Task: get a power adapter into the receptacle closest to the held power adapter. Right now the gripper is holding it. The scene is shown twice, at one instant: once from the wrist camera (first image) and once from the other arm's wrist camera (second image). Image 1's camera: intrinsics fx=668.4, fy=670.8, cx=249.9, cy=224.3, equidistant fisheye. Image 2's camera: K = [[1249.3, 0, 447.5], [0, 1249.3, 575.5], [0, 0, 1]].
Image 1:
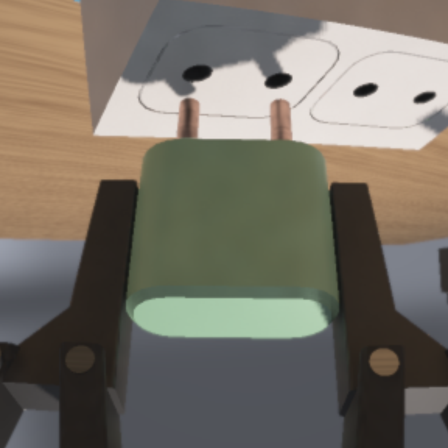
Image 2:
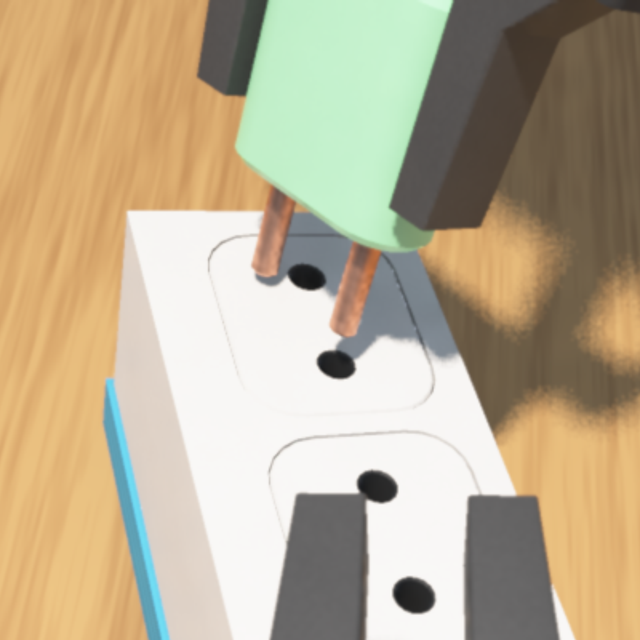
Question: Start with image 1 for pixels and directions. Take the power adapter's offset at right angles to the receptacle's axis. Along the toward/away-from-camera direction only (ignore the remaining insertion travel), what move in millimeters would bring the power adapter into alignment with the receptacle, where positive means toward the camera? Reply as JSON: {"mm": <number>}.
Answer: {"mm": 3.3}
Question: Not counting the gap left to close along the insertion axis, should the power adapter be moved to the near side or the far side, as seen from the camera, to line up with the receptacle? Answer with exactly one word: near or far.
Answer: near
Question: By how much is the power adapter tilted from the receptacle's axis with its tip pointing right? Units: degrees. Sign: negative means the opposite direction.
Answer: 9
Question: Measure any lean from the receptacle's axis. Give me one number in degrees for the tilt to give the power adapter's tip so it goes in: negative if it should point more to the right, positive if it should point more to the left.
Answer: +9°
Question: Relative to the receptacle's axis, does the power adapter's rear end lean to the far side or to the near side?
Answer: near side
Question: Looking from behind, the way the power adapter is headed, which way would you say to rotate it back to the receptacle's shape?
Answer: Clockwise.
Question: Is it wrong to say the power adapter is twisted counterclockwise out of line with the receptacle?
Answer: No
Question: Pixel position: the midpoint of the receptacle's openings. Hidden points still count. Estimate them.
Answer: [239, 77]
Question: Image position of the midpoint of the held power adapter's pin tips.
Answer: [234, 103]
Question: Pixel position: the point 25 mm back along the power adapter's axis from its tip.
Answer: [233, 197]
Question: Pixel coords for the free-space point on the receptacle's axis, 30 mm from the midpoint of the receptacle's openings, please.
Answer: [269, 208]
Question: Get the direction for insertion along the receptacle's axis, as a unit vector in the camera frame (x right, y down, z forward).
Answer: [-0.20, -0.92, 0.33]
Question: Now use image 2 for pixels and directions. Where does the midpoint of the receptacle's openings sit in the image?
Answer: [321, 319]
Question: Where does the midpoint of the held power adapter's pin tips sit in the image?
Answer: [301, 301]
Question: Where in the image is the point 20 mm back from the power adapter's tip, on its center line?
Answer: [336, 177]
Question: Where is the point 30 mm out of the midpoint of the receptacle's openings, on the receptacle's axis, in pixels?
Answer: [360, 165]
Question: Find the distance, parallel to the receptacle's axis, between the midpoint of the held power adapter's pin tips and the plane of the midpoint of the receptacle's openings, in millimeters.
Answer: 4.1 mm
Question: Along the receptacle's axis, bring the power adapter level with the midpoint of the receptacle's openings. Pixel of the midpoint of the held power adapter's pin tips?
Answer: [297, 320]
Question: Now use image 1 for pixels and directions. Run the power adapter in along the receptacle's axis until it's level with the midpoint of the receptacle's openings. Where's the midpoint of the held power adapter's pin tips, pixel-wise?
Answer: [231, 87]
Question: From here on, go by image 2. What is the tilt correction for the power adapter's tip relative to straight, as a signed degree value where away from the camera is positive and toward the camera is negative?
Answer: +19°
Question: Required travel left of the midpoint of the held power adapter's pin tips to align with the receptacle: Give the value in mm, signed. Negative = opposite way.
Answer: -3.6
